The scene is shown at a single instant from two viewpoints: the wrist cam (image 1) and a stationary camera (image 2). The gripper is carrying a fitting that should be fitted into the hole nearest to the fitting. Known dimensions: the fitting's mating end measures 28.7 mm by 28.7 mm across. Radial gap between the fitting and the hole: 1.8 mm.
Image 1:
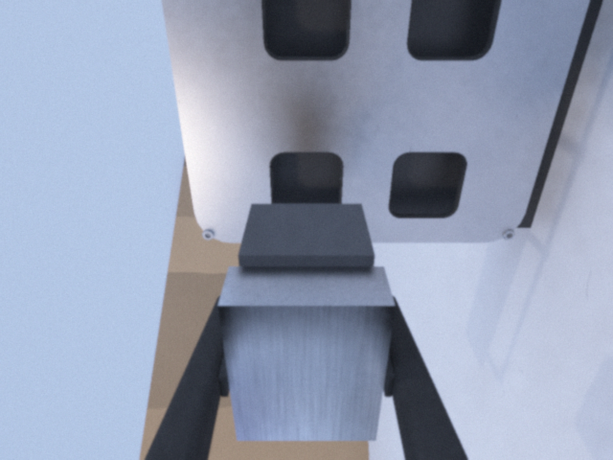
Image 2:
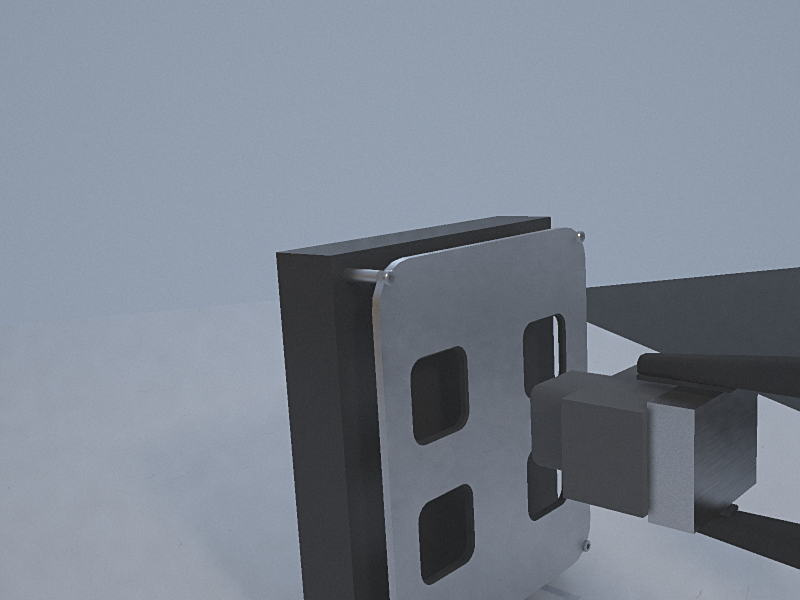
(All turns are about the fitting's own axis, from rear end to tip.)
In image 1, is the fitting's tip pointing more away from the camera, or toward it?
away
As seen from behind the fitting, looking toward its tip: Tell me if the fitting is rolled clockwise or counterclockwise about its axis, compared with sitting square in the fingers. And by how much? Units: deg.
0°
